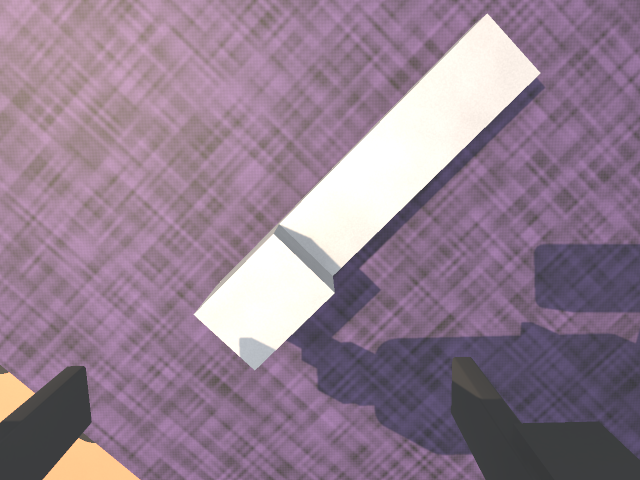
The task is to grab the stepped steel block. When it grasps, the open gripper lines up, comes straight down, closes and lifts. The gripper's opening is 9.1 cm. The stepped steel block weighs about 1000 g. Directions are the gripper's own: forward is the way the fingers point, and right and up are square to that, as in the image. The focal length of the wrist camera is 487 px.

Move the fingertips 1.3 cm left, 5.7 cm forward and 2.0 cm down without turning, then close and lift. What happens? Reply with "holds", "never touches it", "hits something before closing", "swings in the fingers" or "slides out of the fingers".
never touches it
